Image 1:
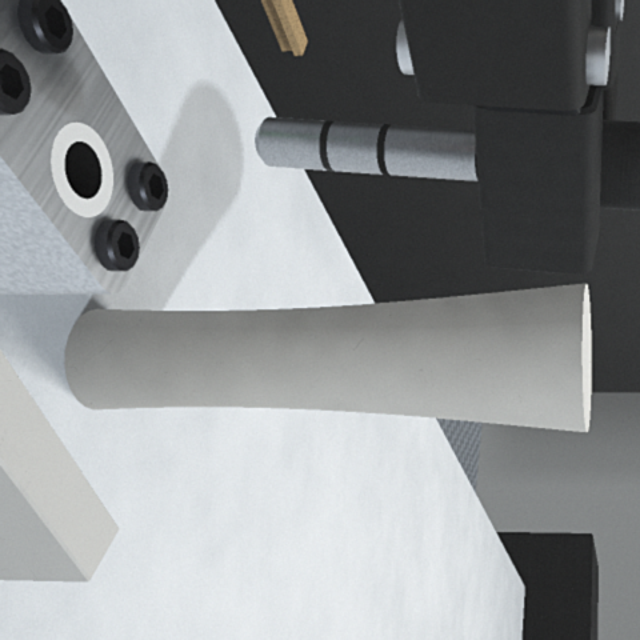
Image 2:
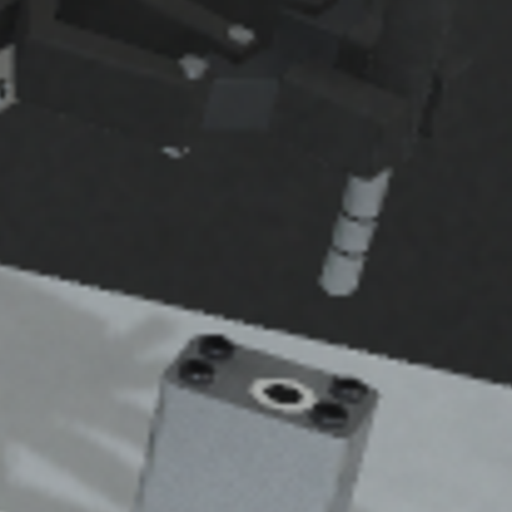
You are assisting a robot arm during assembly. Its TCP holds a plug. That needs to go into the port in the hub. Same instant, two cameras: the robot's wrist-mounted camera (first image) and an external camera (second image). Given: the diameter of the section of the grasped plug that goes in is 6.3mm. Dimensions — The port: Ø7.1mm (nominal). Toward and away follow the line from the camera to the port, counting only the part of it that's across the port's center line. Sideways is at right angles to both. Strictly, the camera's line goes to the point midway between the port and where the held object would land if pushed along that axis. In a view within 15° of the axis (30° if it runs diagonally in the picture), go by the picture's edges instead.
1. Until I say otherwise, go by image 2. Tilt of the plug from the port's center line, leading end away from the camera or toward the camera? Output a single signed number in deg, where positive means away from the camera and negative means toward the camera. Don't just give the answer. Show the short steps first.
If it were straight, the plug would be seen about 63° from end-on
It's seen about 58° from end-on
Its back end leans 63 - 58 = 5° toward the camera, so its leading end points away from the camera
Answer: 5
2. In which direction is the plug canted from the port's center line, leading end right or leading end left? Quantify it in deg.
2 degrees left
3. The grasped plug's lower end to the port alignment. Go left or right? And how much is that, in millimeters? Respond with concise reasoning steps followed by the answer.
Leading end at (336, 288), port at (283, 394)
Gap along the axis ≈ 19.6 mm
Pushed straight in, it lands at (313, 380)
Its miss has a component of 26.0 px right
Scale that way ≈ 5.64 px/mm
Offset = 26.0 / 5.64 = 4.6 mm
Answer: 4.6 mm left
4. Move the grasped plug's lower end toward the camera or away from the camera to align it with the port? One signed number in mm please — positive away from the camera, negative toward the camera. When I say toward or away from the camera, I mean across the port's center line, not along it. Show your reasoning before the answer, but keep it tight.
Image 2: leading end at (336, 288), port at (283, 394)
Image 1: leading end at (263, 141), port at (83, 170)
Let g be the gap along the axis, d the offset away from image 2's camera, and s the offset to the right in image 2
s ≈ 4.6 mm
In image 2 it looks 20.8 mm out along the axis: 0.87 g + 0.49 d = 20.8
In image 1 it looks -3.1 mm across the axis (down is positive): -0.78 d + 0.63 s = -3.1
Solving: g = 19.6 mm, d = 7.7 mm
Answer: -7.7
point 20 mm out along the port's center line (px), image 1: (238, 166)
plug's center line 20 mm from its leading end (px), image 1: (411, 151)
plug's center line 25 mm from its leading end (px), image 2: (370, 173)
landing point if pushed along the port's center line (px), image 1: (121, 145)
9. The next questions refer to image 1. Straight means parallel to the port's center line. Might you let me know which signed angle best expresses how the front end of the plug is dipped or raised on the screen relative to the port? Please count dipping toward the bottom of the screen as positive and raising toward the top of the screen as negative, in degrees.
-5°
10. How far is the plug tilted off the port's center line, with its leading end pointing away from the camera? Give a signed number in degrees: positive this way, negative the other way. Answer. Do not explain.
2
